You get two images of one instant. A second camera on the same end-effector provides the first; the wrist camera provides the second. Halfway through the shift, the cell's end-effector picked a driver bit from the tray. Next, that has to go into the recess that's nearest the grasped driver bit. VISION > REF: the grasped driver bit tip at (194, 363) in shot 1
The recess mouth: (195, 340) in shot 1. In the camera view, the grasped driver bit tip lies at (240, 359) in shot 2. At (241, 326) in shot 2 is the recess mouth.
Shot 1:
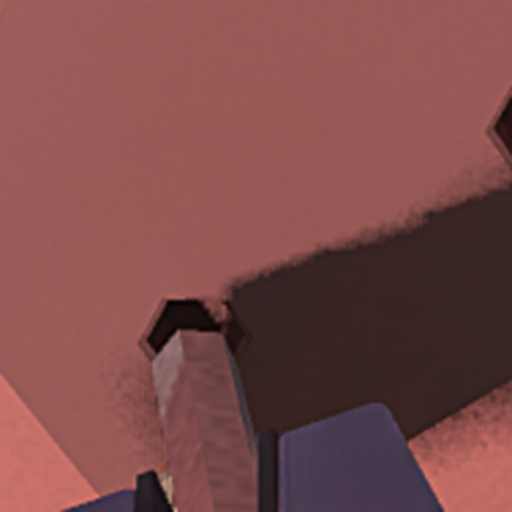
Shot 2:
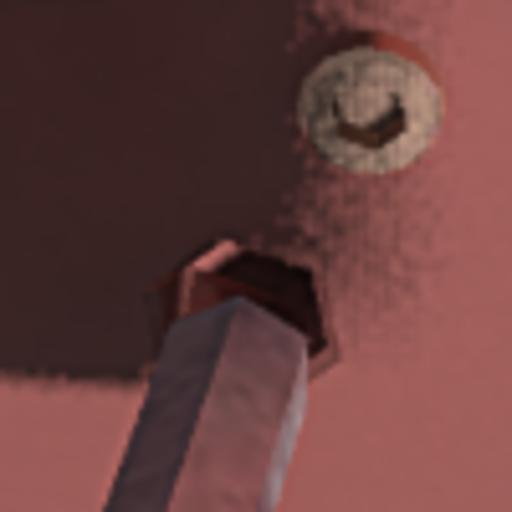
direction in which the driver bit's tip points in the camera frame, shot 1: [-0.12, -0.30, 0.95]
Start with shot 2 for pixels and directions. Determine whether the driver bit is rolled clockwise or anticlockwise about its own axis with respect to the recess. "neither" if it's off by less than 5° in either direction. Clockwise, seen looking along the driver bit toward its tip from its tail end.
clockwise
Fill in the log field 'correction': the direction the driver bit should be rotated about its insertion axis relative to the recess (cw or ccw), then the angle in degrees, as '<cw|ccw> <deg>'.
ccw 12
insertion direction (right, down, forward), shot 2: [0.06, -0.35, 0.93]
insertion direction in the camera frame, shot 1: [-0.03, -0.30, 0.95]
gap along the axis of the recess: 2 mm
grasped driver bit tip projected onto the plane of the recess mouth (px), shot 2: (247, 321)
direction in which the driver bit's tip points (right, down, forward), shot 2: [0.14, -0.32, 0.94]
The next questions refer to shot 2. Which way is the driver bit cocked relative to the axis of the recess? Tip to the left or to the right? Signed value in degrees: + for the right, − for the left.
5
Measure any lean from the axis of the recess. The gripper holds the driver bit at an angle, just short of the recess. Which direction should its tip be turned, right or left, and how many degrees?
Left, 5 degrees
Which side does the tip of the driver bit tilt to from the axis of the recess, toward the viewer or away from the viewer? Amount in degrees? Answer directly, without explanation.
away, 1°
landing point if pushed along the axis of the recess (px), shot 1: (194, 344)
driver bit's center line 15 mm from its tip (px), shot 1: (221, 494)
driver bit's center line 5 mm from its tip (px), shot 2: (213, 440)
